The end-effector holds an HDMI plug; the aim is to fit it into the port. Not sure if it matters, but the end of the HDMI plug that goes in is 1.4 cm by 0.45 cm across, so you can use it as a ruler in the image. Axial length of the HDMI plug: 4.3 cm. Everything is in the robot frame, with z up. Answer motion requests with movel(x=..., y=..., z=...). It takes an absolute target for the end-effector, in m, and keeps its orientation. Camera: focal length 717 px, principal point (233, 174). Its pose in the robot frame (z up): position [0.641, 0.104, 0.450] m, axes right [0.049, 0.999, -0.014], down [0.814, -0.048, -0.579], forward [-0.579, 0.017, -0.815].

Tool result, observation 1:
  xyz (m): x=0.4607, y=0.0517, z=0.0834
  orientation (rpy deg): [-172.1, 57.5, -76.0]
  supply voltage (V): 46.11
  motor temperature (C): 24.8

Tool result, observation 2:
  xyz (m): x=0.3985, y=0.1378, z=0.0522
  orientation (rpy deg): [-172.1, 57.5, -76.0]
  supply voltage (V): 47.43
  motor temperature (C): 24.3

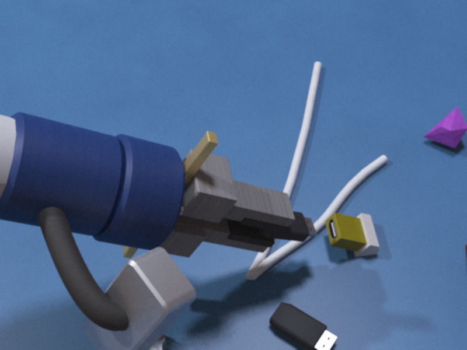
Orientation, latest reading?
[-172.1, 57.5, -76.0]
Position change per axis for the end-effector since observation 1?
x=-0.0622, y=0.0861, z=-0.0312
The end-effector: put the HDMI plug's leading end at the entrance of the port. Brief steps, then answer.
Now at x=0.3985, y=0.1378, z=0.0522
Move by x=-0.0084, y=0.0161, z=-0.0166
x: 0.3985 - 0.0084 = 0.3901
y: 0.1378 + 0.0161 = 0.1539
z: 0.0522 - 0.0166 = 0.0356
Answer: movel(x=0.3901, y=0.1539, z=0.0356)
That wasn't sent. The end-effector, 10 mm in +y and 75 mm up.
movel(x=0.3985, y=0.1478, z=0.1272)
